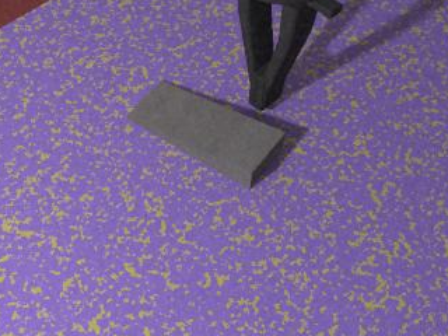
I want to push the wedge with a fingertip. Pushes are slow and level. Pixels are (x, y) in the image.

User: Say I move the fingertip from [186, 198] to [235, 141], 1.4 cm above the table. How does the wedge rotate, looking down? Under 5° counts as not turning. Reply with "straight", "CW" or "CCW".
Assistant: CCW
